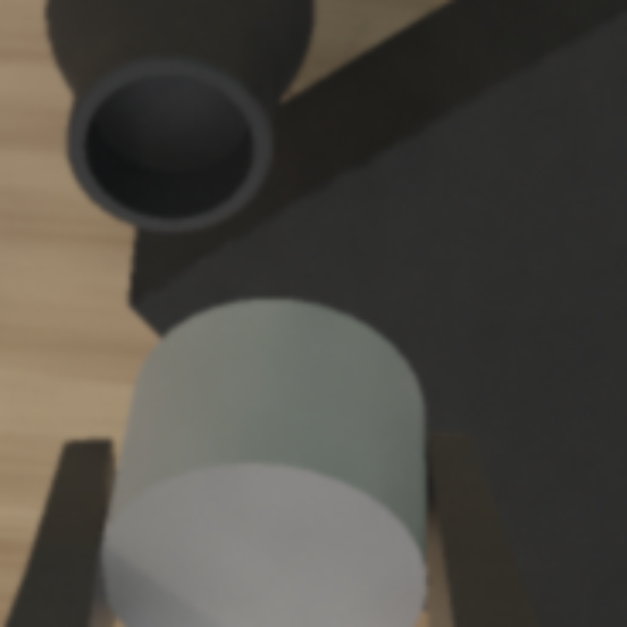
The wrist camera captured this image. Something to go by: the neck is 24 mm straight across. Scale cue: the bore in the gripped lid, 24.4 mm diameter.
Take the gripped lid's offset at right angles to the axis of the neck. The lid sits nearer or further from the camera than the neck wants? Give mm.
Further, 3.0 mm.
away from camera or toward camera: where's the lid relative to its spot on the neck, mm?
away from camera, 3.0 mm
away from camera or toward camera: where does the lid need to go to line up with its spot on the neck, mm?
toward camera, 3.0 mm
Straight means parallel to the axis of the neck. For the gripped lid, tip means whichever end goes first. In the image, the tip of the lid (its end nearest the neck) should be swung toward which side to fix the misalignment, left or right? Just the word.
left
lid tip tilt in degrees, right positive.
4
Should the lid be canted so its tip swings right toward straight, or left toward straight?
Left
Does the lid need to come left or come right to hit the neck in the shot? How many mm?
Left, 11.8 mm
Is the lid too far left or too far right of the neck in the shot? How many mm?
Right, 11.8 mm
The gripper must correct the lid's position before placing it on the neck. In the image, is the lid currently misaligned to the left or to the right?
To the right
